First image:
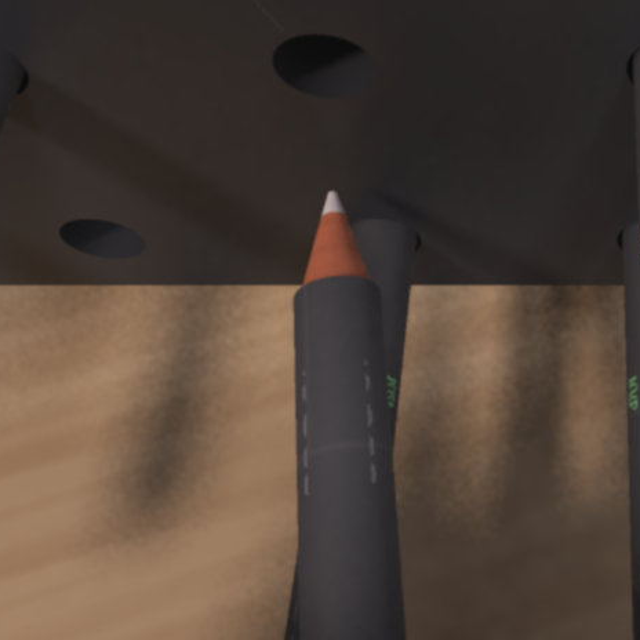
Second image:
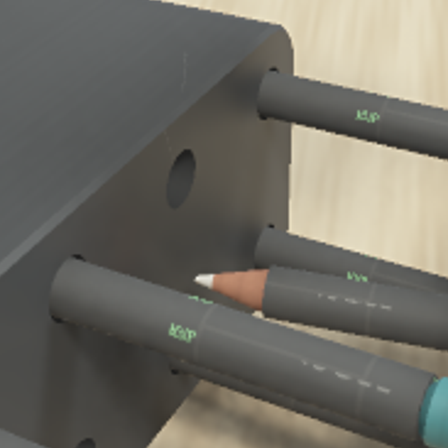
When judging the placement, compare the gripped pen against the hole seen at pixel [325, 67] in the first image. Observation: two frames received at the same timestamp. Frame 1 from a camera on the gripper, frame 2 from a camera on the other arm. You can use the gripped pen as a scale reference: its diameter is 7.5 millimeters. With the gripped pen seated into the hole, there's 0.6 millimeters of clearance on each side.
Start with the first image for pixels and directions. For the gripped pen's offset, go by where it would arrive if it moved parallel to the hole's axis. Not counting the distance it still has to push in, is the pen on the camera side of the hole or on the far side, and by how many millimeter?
On the far side, 14.9 mm.

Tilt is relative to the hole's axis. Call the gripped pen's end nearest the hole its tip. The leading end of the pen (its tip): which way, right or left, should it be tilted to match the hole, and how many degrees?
Right, 10°

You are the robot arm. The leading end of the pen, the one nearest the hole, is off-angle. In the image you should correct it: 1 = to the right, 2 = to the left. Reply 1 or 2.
1

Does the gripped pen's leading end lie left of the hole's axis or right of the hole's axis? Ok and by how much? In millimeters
2.5 mm right

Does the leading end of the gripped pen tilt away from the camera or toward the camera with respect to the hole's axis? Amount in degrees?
4° away

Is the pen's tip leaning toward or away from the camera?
It's leaning away from the camera.
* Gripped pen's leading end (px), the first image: (332, 193)
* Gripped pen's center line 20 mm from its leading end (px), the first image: (342, 395)
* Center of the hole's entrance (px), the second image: (181, 179)
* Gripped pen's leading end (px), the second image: (195, 278)
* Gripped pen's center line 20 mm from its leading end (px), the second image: (332, 303)
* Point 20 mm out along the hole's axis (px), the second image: (311, 214)
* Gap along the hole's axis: 3.3 mm
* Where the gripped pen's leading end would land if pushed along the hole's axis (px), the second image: (176, 272)
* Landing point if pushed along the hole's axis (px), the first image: (337, 164)
